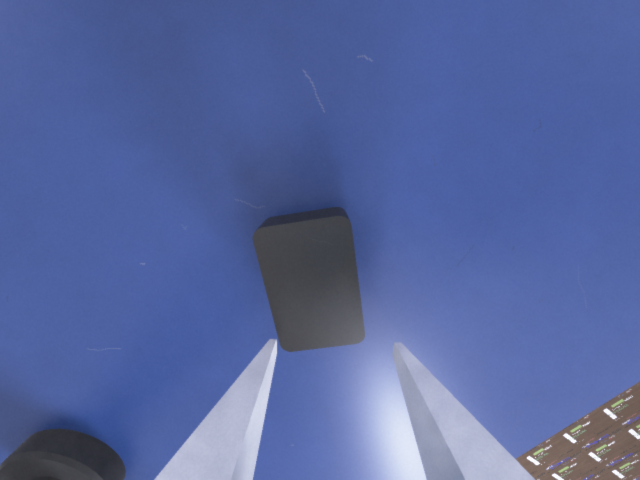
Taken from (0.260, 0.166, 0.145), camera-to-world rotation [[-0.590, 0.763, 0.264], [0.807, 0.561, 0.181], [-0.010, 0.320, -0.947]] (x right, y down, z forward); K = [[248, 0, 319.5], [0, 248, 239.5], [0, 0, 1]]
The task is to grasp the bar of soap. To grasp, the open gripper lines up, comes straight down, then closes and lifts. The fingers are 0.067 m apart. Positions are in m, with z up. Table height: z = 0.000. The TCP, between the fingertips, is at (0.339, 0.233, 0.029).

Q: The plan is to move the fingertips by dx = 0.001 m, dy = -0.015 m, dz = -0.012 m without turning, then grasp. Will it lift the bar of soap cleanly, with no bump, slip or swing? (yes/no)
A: yes
